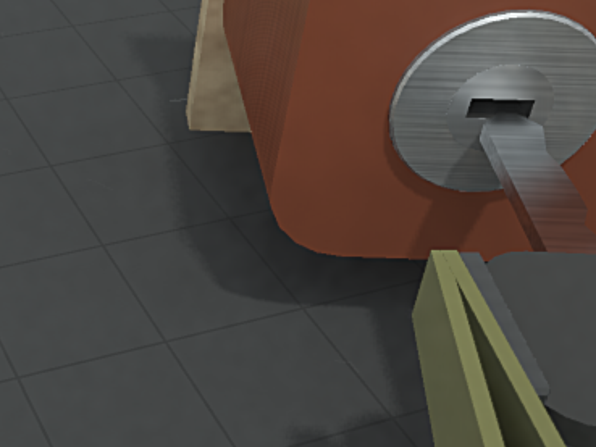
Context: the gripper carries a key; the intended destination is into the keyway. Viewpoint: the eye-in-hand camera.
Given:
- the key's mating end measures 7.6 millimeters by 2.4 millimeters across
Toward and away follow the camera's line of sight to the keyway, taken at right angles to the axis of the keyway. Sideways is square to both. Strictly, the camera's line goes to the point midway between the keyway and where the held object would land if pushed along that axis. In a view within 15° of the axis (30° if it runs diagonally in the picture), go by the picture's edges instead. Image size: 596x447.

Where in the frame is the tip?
[504, 120]
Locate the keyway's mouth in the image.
[499, 108]
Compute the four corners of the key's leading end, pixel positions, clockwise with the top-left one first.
[498, 112], [515, 112], [511, 127], [493, 127]
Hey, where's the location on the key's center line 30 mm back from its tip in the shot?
[582, 267]
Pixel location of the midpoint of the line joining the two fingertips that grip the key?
[589, 283]
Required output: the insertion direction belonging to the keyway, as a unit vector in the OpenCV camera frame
[0.03, -0.60, 0.80]
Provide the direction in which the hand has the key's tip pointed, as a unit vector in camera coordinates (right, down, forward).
[0.07, -0.59, 0.80]
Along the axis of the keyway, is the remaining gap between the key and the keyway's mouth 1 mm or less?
Yes
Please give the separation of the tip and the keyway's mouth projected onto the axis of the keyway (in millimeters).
0.2 mm
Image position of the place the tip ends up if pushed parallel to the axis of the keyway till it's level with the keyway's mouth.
[504, 119]
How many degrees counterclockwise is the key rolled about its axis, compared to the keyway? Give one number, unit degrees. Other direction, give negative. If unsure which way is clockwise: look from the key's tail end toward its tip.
1
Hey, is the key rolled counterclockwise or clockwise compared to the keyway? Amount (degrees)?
Counterclockwise, 1°
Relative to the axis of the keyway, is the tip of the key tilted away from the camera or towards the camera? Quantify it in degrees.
Away, 1°
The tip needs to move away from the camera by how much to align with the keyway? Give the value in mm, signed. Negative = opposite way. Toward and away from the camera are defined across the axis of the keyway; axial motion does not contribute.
-1.9
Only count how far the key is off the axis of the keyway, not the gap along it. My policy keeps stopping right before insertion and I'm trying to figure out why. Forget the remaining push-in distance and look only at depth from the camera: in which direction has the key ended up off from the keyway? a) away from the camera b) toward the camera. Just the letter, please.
a
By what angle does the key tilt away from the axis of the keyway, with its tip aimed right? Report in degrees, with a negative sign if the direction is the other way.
2
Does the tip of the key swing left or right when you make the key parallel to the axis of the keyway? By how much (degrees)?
Left, 2°
